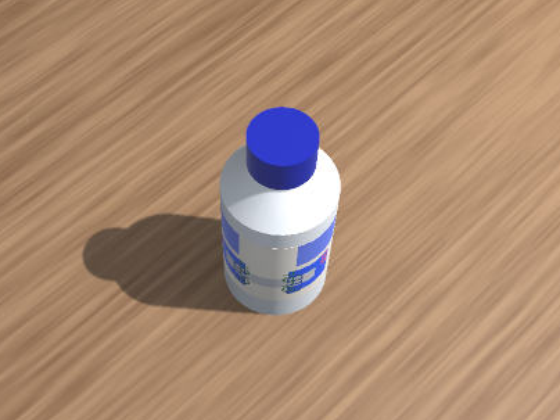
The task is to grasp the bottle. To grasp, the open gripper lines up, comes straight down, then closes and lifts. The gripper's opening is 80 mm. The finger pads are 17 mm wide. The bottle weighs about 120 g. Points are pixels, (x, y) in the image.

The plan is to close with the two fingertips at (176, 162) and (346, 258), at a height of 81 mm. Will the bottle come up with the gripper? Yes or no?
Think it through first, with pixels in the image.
Way in: clear.
The fingers overlap it by 23 mm from their tips.
They meet a corner or a slope.
That's too steep for friction to hold.
Answer: No
